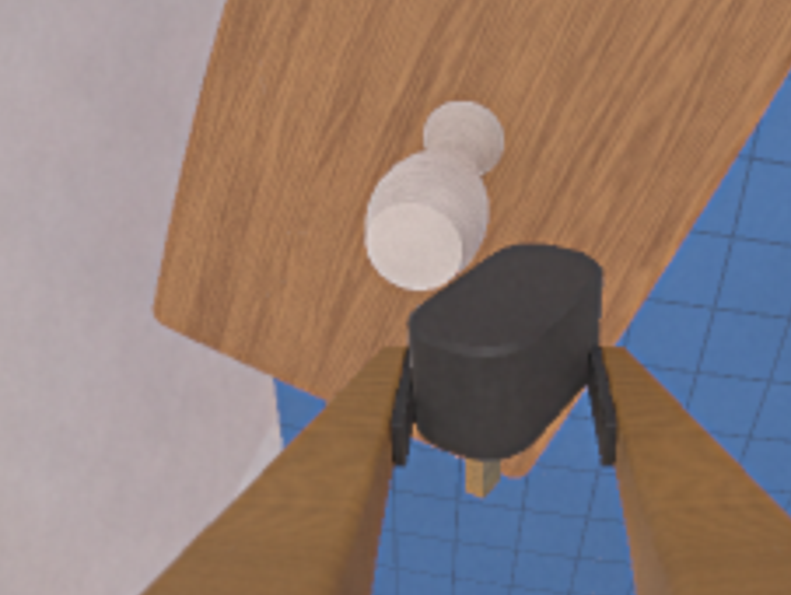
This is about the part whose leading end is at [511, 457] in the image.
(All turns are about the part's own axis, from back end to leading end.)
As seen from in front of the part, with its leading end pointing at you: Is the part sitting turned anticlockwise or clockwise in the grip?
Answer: anticlockwise
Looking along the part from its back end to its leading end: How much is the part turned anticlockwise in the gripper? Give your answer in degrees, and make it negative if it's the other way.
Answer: -31
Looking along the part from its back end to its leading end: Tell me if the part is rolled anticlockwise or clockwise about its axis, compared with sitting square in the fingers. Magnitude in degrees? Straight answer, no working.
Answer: clockwise, 31 deg
